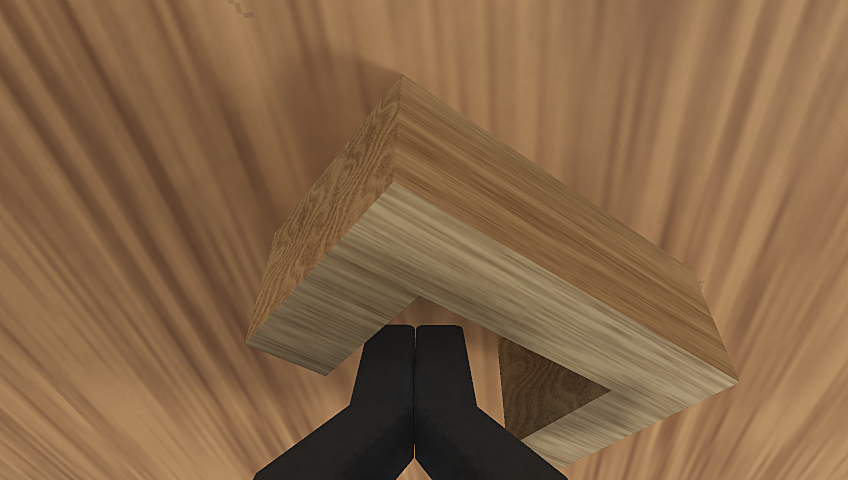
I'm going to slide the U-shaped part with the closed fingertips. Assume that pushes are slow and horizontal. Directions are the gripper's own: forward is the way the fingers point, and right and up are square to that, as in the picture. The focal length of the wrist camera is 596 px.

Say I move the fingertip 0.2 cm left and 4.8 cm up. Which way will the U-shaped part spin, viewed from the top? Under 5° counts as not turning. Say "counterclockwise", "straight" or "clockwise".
clockwise

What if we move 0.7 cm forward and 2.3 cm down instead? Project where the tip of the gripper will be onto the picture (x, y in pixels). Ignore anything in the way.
[417, 387]
